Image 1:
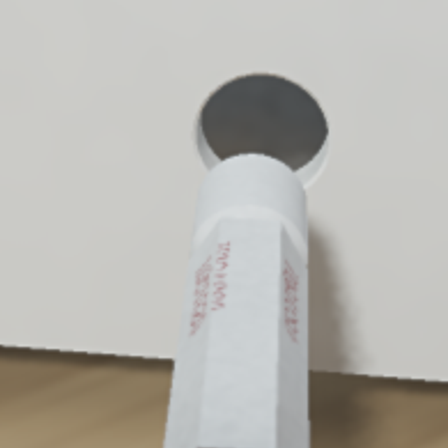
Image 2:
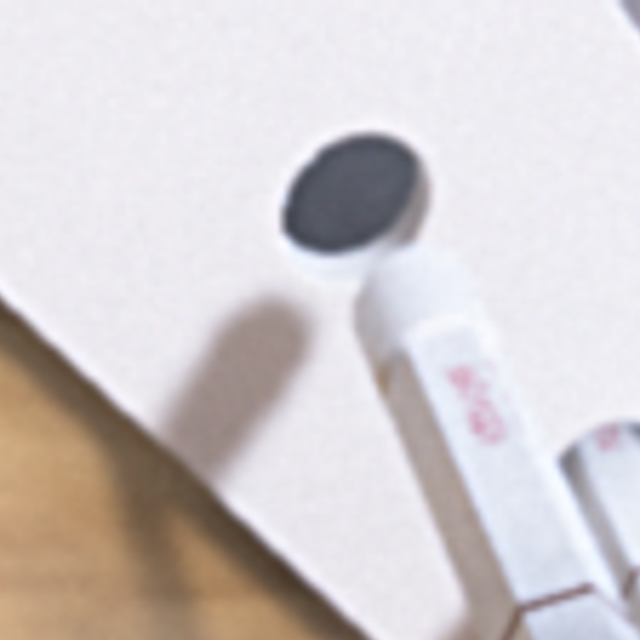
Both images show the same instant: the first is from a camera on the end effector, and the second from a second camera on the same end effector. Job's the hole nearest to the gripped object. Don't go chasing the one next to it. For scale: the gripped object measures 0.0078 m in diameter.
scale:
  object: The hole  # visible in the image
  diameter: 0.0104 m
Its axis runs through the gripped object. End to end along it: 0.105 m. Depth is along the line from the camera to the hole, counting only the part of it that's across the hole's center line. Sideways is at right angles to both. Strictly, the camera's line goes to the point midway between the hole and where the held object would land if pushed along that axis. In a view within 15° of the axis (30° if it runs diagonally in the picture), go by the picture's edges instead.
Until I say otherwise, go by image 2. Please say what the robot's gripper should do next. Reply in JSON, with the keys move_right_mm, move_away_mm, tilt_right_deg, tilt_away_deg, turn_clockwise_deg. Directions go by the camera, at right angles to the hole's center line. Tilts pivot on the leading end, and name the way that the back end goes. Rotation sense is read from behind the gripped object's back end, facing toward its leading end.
{"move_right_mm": -0.9, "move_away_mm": 0.3, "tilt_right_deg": -1, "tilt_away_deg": -2, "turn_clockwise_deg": 0}
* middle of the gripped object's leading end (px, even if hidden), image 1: [252, 199]
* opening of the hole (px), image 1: [262, 138]
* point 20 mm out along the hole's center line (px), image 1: [245, 249]
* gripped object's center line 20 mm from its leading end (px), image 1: [243, 335]
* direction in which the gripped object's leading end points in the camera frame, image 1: [0.03, -0.41, 0.91]
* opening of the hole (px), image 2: [355, 211]
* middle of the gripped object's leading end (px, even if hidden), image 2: [406, 297]
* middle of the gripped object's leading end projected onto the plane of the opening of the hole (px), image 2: [365, 201]
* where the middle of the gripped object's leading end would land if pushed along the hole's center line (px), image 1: [263, 127]
